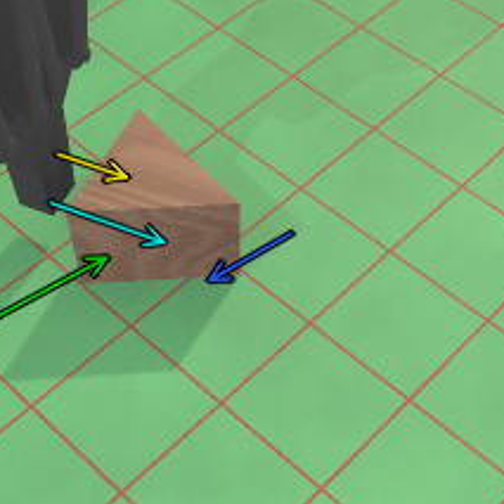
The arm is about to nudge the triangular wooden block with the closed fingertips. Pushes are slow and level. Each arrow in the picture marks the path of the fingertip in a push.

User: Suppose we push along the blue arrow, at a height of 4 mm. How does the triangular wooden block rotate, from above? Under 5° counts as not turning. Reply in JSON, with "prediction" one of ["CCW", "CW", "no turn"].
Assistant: {"prediction": "CW"}
